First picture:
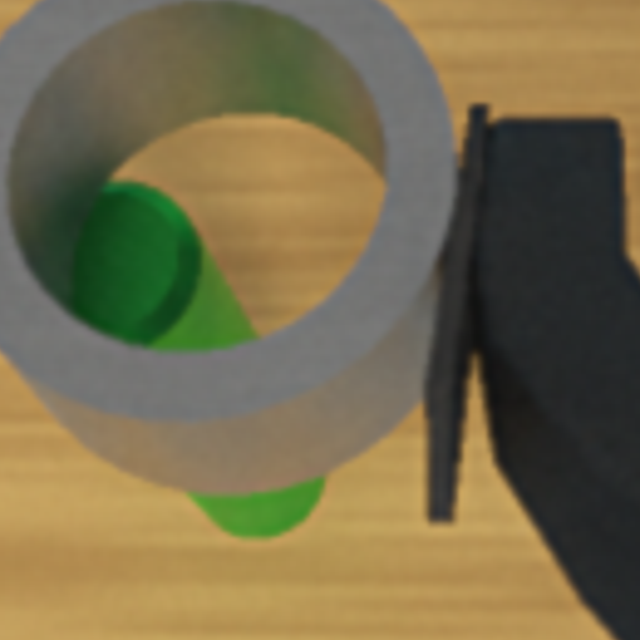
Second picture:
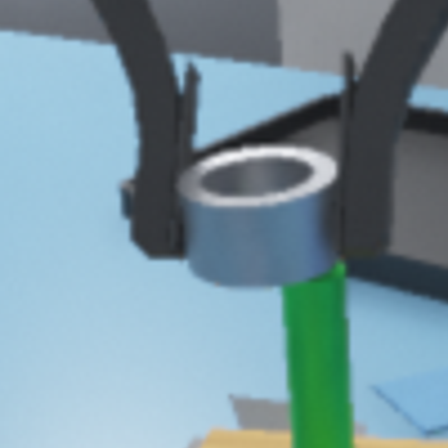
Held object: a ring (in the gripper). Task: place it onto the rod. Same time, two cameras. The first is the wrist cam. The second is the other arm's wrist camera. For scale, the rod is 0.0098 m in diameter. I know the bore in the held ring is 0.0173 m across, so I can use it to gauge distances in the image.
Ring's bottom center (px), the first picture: (240, 269)
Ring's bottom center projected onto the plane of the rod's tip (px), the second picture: (265, 260)
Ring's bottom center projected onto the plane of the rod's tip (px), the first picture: (242, 272)
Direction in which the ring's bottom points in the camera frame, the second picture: [0.17, 0.91, 0.38]
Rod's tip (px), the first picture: (104, 260)
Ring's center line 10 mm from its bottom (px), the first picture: (208, 197)
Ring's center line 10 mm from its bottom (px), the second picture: (258, 196)
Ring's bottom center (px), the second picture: (265, 257)
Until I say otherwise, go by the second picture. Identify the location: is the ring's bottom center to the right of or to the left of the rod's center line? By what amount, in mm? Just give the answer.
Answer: 6.9 mm left
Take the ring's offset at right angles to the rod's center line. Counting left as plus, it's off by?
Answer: 6.9 mm
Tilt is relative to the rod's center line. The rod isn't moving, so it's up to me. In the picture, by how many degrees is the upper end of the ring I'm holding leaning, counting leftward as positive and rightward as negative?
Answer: 2°
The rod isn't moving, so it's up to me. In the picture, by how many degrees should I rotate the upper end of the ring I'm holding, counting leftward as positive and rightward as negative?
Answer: -2°
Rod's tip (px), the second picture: (311, 263)
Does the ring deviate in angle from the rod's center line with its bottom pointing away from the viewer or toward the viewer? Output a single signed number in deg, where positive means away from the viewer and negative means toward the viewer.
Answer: 1
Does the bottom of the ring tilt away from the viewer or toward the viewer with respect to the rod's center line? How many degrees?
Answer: 1° away
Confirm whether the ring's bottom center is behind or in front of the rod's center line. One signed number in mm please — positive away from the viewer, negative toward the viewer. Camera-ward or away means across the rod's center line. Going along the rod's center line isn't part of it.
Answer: 2.2
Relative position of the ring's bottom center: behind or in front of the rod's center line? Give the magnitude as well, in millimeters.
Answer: 2.2 mm behind
